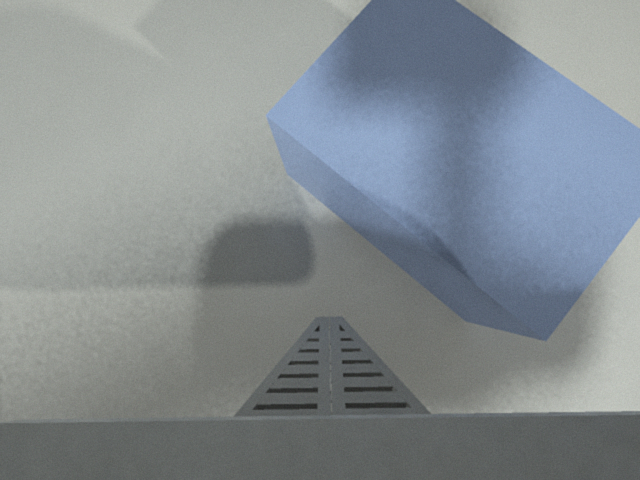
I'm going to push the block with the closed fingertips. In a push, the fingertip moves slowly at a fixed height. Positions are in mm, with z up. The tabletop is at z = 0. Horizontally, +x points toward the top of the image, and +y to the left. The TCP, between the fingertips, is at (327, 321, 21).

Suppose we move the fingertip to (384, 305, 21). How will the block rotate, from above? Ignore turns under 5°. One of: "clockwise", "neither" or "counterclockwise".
clockwise

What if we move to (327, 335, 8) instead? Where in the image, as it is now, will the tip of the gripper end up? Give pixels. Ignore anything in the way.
(292, 321)
